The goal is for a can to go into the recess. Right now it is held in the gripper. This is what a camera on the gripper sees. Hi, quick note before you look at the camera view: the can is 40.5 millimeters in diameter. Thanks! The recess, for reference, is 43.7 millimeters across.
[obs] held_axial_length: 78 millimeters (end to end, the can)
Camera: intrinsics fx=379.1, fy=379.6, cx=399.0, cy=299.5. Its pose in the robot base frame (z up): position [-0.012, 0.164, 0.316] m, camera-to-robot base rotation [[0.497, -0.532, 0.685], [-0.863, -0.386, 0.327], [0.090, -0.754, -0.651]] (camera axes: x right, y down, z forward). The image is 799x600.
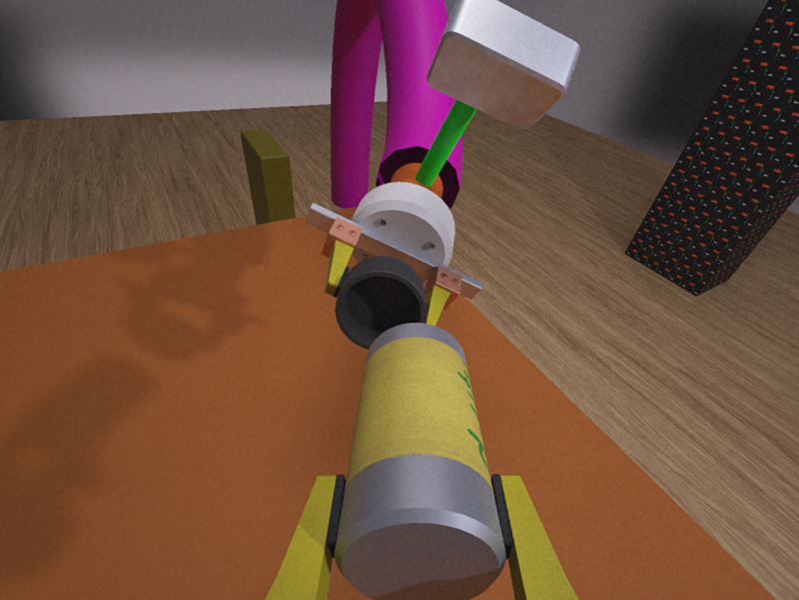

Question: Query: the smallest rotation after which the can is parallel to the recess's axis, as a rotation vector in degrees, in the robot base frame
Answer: [-1, 2, 0]
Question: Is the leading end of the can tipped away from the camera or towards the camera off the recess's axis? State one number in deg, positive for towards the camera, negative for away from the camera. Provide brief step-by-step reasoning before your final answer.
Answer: Leading end at (415, 361)
50 mm back along its center line: (417, 465)
If it were straight, that would be at (417, 460)
The difference has a component of 5.2 px away from the camera
At about 2.41 px/mm, that's 5.2 / 2.41 = 2.2 mm
Its back end leans asin(2.2 / 50) = 3° that way, so its leading end points towards the camera
Answer: 3
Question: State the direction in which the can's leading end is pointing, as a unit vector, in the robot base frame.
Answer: [0.87, 0.45, -0.21]
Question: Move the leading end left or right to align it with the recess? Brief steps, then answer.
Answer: Leading end at (415, 361), recess at (380, 313)
Gap along the axis ≈ 50.4 mm
Pushed straight in, it lands at (414, 306)
Its miss has a component of 33.1 px right
Scale that way ≈ 1.86 px/mm
Offset = 33.1 / 1.86 = 17.8 mm
Answer: Left
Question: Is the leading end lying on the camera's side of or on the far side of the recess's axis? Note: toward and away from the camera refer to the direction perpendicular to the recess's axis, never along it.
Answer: Camera's side
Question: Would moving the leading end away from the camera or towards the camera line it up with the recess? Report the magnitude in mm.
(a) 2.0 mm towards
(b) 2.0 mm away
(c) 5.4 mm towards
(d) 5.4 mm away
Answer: d
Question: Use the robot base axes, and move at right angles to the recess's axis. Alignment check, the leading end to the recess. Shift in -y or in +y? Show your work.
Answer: Move right ≈ -17.7 mm, along [0.47, -0.88, 0.04]
Move away from the camera ≈ 5.4 mm, along [-0.21, -0.15, -0.97]
y: -17.7 × -0.88 + 5.4 × -0.15 = 14.8 mm
Answer: +y
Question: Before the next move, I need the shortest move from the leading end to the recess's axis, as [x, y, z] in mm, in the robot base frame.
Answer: [-9.4, 14.9, -5.9]
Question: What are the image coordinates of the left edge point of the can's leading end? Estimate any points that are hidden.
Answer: (371, 359)
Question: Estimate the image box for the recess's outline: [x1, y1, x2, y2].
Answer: [340, 276, 420, 347]
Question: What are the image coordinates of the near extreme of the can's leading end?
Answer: (419, 324)
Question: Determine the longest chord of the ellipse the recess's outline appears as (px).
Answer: 81
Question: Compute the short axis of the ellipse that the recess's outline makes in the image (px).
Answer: 71
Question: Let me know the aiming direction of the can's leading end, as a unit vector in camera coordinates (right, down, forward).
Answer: [0.02, -0.48, 0.88]
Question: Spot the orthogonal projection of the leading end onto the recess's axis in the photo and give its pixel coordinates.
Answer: (372, 369)
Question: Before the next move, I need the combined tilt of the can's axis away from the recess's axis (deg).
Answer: 2
